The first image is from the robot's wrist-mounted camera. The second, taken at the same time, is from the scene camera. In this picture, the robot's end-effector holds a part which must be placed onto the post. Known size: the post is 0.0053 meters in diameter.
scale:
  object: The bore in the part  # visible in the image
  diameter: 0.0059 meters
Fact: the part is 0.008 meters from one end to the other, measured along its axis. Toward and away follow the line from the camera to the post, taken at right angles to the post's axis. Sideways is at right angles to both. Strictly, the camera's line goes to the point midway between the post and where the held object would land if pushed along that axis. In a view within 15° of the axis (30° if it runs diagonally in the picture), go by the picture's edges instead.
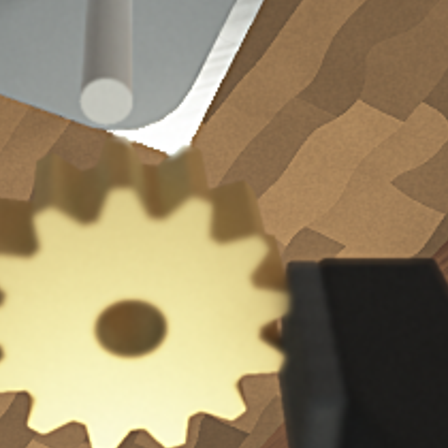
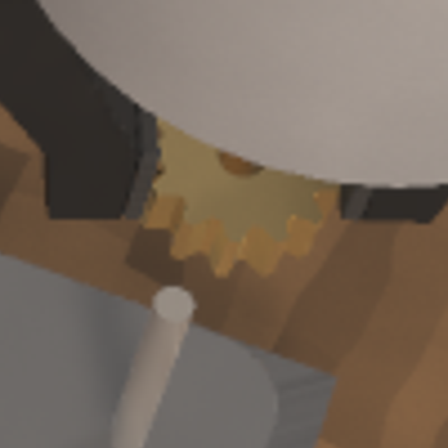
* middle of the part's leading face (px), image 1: [126, 269]
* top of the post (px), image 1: [106, 101]
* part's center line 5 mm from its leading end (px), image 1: [128, 303]
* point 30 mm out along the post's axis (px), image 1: [101, 279]
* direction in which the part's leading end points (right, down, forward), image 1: [-0.04, -0.53, 0.85]
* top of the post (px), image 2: [174, 304]
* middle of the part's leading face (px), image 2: [227, 192]
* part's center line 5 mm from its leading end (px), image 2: [235, 171]
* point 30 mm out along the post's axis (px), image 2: [211, 200]
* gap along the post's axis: 30.0 mm
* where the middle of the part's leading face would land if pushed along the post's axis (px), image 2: [188, 297]
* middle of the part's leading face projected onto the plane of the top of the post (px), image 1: [126, 92]
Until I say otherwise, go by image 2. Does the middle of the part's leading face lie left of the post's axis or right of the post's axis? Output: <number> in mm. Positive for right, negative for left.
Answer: 1.5
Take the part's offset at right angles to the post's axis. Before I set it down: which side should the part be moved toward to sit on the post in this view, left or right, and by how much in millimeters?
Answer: Left, 1.5 millimeters
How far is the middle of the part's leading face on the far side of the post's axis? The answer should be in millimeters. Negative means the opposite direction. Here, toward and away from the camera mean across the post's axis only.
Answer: 1.8
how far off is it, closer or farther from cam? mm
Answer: farther, 1.8 mm
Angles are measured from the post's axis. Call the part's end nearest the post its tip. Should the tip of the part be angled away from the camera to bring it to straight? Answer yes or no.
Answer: yes
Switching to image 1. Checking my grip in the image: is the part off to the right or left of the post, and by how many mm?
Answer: Right, 2.0 mm
